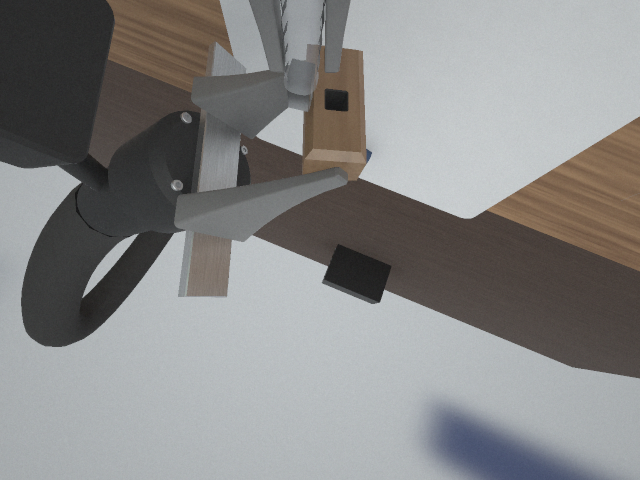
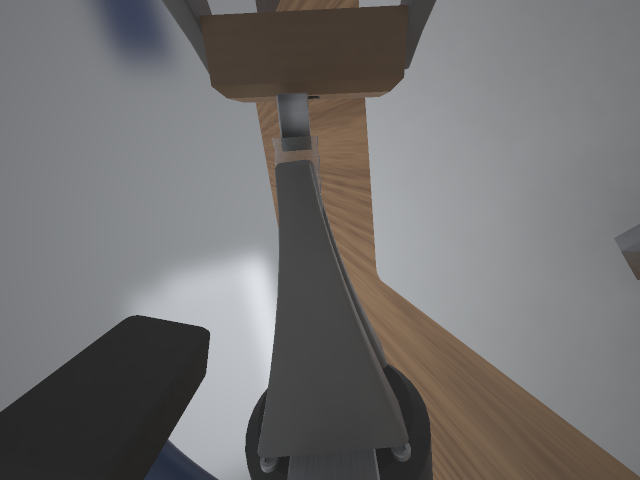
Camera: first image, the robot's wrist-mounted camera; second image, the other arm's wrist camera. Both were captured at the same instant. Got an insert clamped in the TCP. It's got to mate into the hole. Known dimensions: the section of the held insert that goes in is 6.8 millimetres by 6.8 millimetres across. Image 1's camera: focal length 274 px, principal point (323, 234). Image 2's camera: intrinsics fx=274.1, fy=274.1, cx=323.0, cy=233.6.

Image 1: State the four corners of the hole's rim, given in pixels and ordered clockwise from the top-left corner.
(325, 89), (347, 91), (347, 110), (325, 108)
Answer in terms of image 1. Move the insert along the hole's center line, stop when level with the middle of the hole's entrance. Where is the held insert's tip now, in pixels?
(300, 102)
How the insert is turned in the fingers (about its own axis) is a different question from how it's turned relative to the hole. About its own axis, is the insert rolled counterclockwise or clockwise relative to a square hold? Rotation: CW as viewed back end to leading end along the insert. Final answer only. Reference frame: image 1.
Clockwise
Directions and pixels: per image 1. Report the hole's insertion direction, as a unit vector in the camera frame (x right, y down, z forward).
[-0.14, 0.23, 0.96]
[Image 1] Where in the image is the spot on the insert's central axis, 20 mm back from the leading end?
(302, 44)
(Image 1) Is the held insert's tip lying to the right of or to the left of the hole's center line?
Left
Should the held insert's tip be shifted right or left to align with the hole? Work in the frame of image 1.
Right
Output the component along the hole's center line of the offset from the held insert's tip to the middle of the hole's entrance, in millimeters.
0
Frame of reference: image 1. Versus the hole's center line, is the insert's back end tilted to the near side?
No
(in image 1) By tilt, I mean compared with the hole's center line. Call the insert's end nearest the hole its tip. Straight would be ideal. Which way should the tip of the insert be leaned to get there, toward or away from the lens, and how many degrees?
Away from the lens, 2°
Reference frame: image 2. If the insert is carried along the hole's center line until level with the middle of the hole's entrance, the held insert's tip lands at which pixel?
(291, 93)
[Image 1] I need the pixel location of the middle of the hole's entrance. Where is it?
(336, 100)
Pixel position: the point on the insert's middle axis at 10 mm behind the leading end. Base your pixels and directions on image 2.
(295, 141)
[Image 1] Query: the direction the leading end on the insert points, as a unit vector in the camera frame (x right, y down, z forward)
[-0.10, 0.26, 0.96]
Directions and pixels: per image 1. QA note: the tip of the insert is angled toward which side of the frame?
Right
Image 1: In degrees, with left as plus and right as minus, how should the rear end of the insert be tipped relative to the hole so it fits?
-2°
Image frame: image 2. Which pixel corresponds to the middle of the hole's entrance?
(304, 97)
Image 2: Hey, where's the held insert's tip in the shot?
(291, 95)
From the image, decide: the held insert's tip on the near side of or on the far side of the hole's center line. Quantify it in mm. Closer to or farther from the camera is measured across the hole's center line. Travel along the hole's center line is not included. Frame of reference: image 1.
4 mm to the near side
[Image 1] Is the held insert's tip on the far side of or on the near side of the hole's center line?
Near side
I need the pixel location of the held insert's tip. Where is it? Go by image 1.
(300, 101)
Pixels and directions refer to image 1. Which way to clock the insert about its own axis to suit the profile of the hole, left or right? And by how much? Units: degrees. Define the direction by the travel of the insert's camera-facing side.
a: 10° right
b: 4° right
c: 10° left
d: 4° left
a
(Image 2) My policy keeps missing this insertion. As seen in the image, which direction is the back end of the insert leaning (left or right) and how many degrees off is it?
Right, 2 degrees
